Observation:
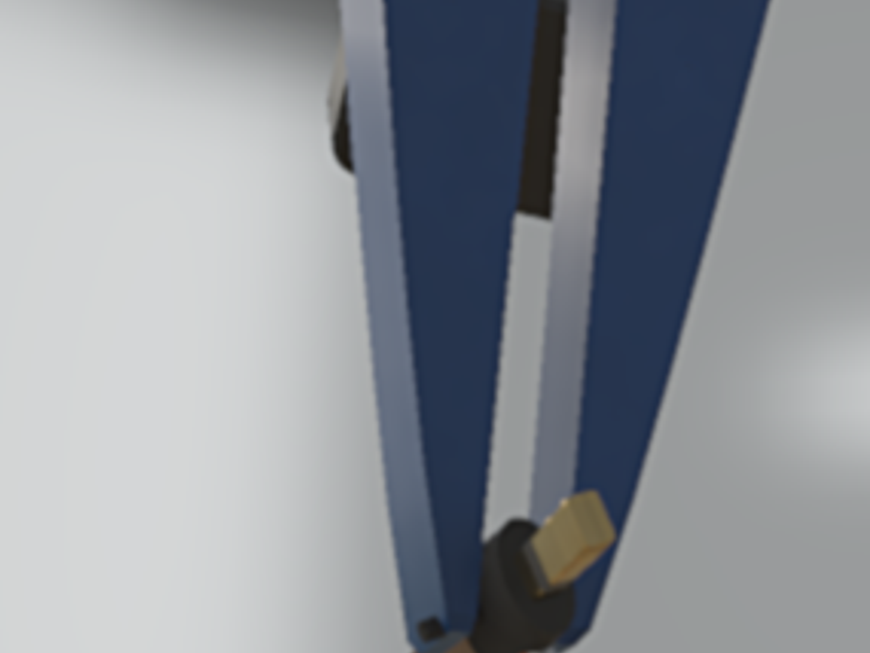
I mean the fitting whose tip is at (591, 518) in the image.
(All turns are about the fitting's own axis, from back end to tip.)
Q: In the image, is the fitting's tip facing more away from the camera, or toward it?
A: toward
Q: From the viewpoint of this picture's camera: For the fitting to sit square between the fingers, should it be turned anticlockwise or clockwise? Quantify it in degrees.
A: 27 deg clockwise
